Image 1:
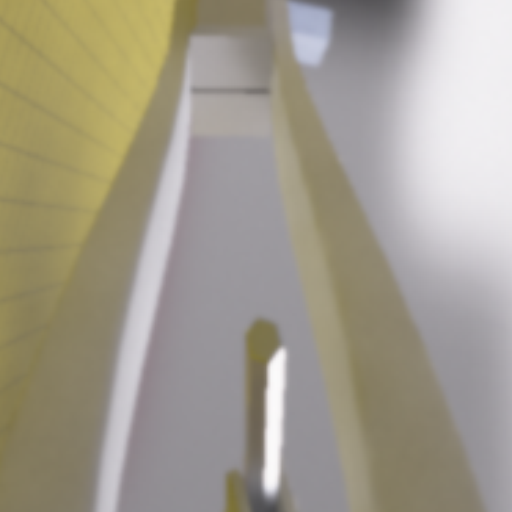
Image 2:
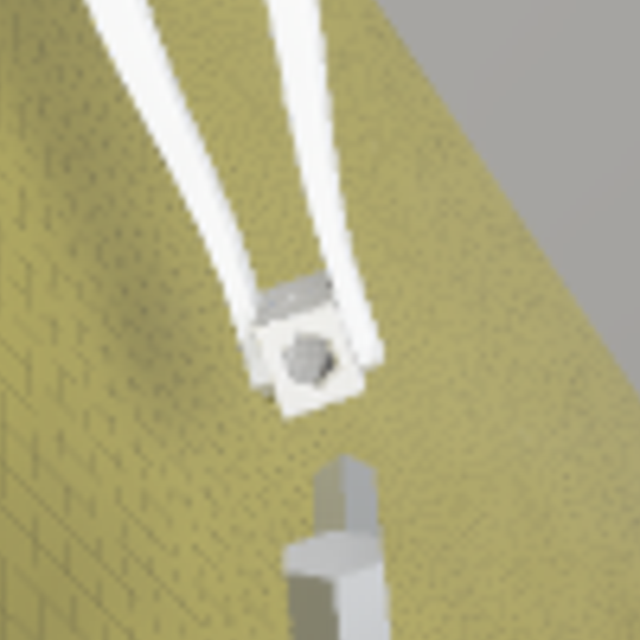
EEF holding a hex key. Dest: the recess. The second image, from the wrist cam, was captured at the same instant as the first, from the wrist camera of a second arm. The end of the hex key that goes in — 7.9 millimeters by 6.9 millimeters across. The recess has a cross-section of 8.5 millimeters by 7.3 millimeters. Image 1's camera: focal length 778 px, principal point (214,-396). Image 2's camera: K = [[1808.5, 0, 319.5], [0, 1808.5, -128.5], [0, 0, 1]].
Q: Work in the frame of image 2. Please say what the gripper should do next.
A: Swing the hex key's back end 2.3 deg toward the viewer, pivoting on its tip. Roll it 14.2 deg anticlockwise, as seen from its back end. Move the hex key 5.7 mm to the left and 5.7 mm away from the viewer. Then guide it straight in.
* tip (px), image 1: (264,339)
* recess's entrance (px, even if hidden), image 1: (230,95)
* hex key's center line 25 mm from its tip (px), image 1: (262,399)
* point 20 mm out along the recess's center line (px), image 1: (229,171)
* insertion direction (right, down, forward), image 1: [0.00, -0.93, -0.37]
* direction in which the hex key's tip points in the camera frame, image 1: [-0.01, -0.91, -0.42]
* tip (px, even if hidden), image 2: (345,486)
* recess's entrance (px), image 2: (308,361)
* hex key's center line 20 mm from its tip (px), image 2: (349,565)
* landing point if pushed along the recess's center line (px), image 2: (348,326)
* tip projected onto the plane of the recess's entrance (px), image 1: (273,114)
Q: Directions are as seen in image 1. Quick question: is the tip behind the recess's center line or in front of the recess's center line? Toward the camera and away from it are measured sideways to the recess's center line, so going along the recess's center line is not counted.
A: in front
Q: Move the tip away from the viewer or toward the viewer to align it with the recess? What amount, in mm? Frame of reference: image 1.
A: 2.7 mm away
